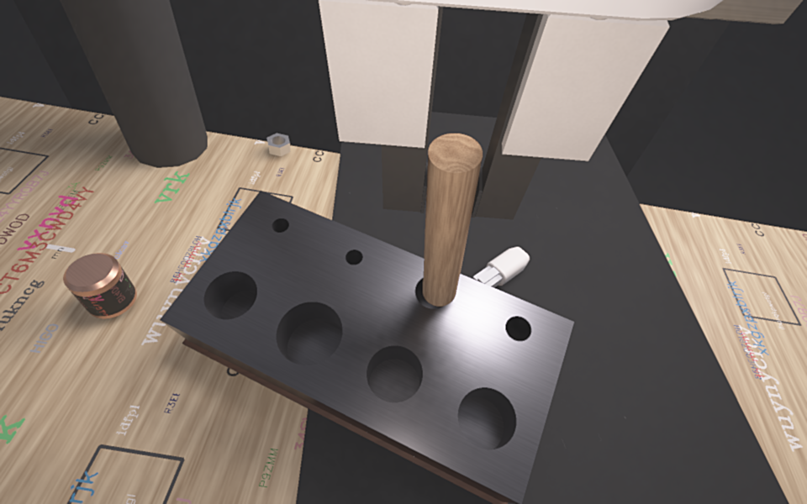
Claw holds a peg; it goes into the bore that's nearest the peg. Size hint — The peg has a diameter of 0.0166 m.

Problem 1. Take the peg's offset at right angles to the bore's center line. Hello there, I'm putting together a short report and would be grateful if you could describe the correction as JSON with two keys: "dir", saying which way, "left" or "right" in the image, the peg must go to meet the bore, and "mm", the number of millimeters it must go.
{"dir": "left", "mm": 3.0}
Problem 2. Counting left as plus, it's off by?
-3.0 mm
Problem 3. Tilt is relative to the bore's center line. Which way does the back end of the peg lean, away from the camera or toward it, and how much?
Away from the camera, 2.4 degrees.
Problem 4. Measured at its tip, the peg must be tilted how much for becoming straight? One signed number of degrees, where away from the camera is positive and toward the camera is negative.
+2.4°
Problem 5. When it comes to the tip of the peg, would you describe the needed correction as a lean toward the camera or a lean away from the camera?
Away
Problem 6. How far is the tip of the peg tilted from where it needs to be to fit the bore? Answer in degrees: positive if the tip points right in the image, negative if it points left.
+3.3°
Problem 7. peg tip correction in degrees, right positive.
-3.3
